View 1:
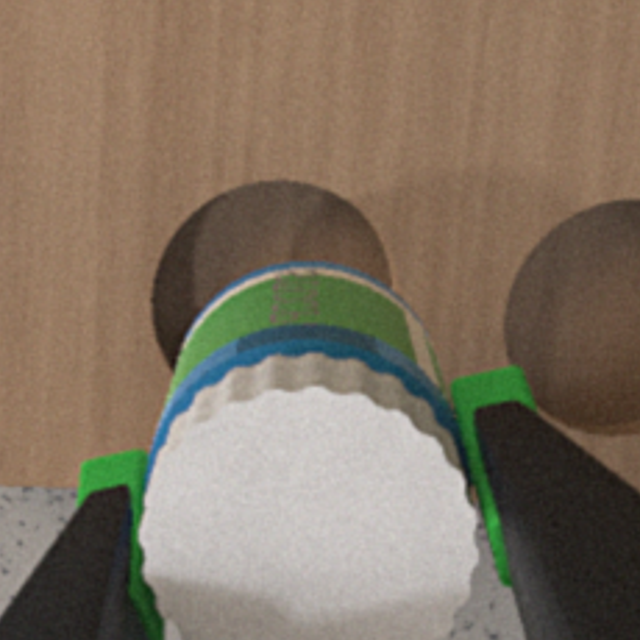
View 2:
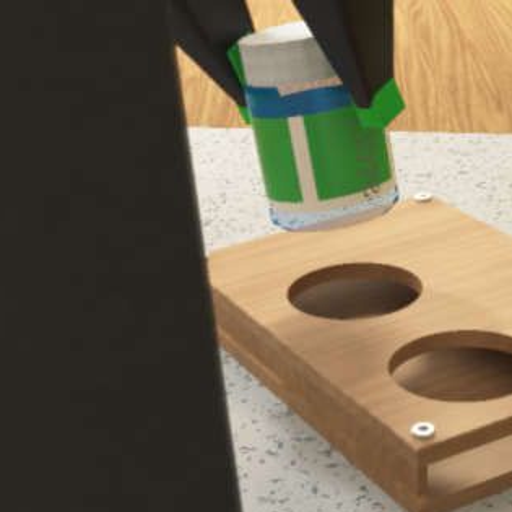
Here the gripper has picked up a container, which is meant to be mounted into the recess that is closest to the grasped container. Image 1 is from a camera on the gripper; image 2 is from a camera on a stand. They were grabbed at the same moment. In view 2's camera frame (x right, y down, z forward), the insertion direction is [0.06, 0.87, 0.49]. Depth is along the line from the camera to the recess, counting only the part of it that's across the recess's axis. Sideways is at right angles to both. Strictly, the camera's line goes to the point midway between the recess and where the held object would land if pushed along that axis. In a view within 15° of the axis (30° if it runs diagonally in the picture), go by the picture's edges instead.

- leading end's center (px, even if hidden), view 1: [307, 383]
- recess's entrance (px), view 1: [275, 304]
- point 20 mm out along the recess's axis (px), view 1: [291, 332]
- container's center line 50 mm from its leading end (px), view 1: [307, 524]
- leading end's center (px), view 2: [336, 213]
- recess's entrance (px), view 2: [354, 289]
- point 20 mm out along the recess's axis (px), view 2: [351, 231]
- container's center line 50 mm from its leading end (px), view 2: [306, 49]
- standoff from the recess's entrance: 28.2 mm
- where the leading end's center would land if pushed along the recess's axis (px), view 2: [341, 296]
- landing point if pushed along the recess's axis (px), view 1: [283, 337]
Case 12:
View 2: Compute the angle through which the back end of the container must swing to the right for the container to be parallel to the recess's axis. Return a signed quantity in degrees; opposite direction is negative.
6
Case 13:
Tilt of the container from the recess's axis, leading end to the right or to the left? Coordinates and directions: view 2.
right
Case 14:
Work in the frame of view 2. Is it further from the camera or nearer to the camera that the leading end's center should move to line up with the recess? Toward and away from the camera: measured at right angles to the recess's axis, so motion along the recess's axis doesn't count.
further
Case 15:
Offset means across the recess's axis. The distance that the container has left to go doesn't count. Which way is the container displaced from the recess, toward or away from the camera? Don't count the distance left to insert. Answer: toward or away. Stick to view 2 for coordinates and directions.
toward
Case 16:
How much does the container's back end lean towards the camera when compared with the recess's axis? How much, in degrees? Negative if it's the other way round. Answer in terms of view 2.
-6
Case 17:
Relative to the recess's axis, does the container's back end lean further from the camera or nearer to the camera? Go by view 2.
further
